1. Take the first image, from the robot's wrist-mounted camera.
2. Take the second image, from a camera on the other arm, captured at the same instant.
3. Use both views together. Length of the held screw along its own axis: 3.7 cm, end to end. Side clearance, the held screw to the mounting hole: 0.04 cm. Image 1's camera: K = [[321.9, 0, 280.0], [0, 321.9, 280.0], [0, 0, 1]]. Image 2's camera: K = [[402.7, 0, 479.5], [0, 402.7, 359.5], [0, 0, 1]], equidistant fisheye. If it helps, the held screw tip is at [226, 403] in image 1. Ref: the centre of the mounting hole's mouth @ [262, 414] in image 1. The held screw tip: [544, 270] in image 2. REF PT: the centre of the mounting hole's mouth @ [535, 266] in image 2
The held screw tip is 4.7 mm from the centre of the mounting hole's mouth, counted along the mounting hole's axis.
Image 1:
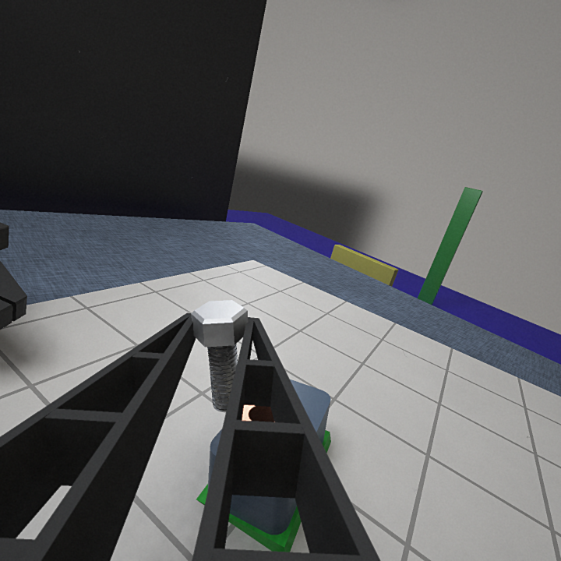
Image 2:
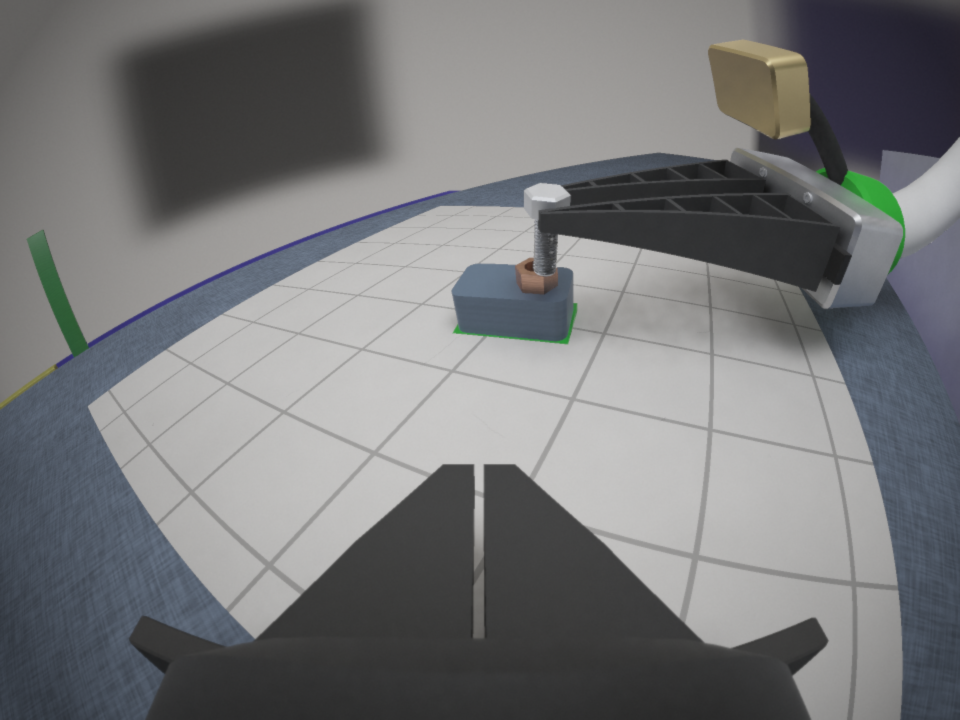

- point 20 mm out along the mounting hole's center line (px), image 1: [268, 367]
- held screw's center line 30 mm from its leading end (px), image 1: [220, 329]
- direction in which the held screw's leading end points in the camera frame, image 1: [0.01, 0.94, 0.34]
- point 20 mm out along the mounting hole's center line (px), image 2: [533, 226]
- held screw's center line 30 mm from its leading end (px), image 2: [546, 207]
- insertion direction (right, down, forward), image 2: [0.13, 0.75, 0.65]
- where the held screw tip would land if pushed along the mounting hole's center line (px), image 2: [545, 279]
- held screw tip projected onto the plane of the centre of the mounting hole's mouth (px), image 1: [225, 414]
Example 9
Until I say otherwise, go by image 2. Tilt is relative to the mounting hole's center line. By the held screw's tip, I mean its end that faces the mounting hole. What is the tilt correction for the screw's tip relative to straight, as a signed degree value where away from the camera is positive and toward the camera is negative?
-6°
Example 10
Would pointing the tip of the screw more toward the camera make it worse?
No
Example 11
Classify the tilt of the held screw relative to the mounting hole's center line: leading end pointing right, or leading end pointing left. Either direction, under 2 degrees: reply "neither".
left
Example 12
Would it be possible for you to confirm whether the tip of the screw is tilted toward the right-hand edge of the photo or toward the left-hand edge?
It is tilted toward the left-hand edge.
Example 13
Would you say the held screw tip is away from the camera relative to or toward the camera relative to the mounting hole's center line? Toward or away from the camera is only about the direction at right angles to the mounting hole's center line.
toward
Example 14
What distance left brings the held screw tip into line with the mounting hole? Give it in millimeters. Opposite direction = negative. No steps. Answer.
4
